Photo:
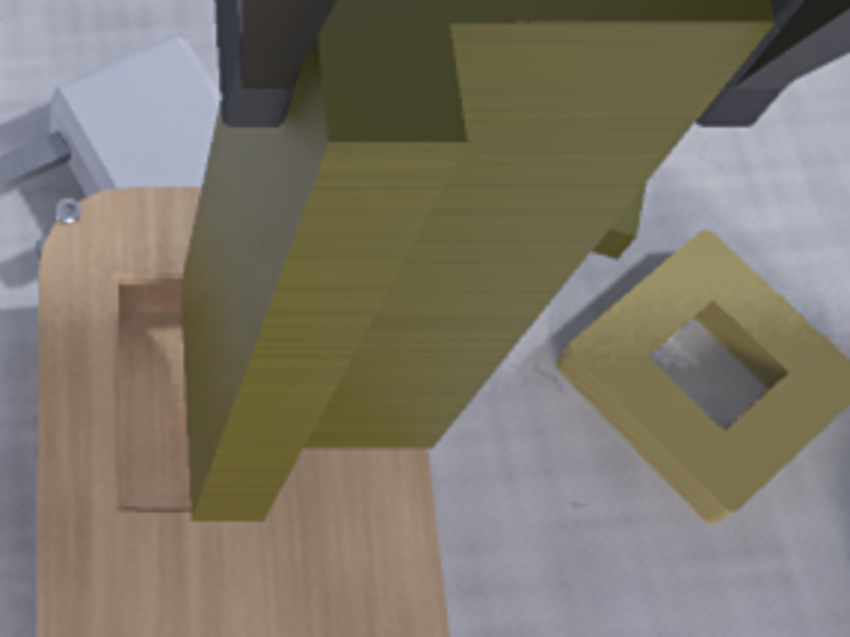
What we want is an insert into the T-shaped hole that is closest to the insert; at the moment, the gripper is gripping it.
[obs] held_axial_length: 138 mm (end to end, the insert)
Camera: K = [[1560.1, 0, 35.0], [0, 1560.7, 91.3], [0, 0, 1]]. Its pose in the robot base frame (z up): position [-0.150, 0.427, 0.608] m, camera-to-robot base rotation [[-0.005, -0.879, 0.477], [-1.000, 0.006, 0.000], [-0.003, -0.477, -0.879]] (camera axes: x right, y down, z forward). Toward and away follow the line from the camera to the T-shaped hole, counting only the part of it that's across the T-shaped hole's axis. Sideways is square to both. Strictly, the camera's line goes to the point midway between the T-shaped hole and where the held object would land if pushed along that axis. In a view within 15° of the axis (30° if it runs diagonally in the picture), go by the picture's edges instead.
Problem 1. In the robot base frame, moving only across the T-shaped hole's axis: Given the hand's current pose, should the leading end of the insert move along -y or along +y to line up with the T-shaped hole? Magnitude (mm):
9.8 mm +y
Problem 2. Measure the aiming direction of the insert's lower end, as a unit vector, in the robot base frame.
[0.00, 0.00, -1.00]
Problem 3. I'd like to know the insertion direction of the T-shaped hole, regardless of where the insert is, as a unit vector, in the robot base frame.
[0.00, 0.00, -1.00]
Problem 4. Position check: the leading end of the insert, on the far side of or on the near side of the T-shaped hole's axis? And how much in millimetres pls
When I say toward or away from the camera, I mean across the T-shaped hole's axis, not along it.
0.9 mm to the near side
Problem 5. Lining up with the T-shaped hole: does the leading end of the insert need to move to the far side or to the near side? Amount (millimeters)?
0.9 mm to the far side
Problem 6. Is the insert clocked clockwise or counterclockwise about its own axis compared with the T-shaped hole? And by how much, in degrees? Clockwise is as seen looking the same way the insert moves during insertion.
0 deg
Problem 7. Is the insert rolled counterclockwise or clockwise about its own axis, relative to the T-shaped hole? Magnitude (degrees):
0 deg
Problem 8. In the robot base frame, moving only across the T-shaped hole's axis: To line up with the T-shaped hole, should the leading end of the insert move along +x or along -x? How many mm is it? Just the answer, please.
5.8 mm +x
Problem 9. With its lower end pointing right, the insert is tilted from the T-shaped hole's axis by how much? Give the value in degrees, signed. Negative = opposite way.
0
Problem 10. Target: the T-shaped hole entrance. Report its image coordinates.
(238, 387)
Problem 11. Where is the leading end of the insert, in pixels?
(306, 398)
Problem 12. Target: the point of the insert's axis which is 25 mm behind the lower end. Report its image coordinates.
(330, 350)
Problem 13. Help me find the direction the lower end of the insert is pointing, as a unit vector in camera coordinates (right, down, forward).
[0.00, 0.48, 0.88]
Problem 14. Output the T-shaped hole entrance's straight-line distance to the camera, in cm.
28.5 cm
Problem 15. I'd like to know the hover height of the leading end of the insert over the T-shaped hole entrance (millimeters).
11.9
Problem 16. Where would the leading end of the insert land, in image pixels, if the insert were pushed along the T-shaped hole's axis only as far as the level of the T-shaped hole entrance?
(296, 419)
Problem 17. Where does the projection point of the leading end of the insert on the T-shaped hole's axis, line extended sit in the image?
(246, 366)
